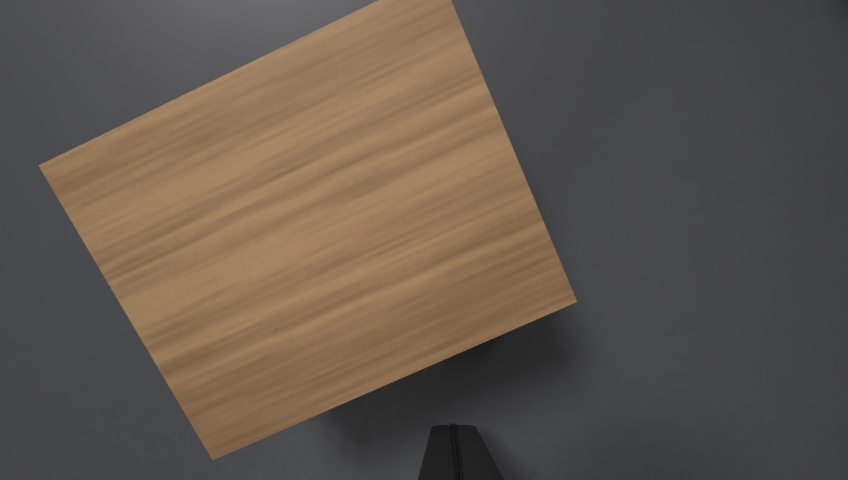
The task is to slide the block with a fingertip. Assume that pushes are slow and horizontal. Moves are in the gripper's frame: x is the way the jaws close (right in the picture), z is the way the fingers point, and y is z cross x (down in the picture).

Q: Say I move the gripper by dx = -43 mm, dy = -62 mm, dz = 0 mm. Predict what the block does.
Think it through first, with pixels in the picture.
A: The push goes from (453, 432) to (288, 216).
In the picture, it goes mostly up.
The center of mass is at (339, 214). Projected to the push's height, it's at (346, 207).
The push's line passes left of the center of mass.
Pushing up, left of the center of mass, turns it clockwise.
Answer: It slides, and turns clockwise by about 35° (seen from above).

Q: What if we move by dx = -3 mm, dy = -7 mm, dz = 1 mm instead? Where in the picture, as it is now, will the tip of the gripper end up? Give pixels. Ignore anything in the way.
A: (441, 407)

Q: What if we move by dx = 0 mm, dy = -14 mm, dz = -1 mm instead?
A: (453, 389)
